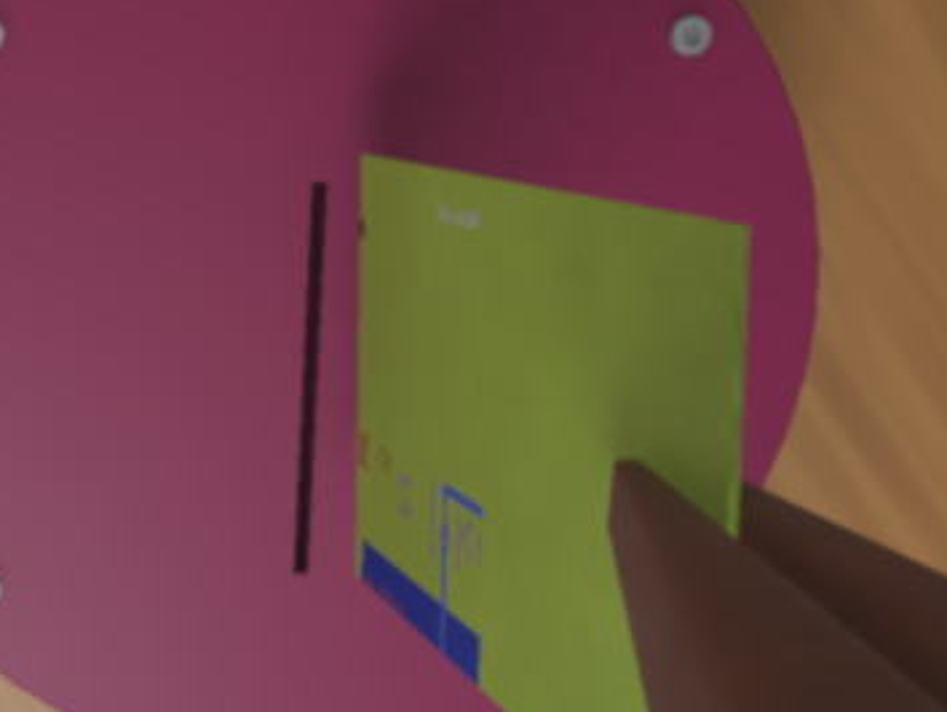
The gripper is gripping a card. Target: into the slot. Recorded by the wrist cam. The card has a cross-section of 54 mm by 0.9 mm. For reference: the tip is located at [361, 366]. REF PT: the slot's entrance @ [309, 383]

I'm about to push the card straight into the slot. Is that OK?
No. Tilt the card's rear end 5° to the left and 7° toward the bottom of the picture, pivoting on its tip. Shift the card 3.6 mm to the left and 6.3 mm toward the bottom of the picture. Then slide it straight in.

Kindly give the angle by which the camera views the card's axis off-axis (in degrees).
22

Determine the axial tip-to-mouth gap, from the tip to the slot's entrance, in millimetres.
12.6

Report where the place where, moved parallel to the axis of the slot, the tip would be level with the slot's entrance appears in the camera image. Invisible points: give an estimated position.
[338, 338]
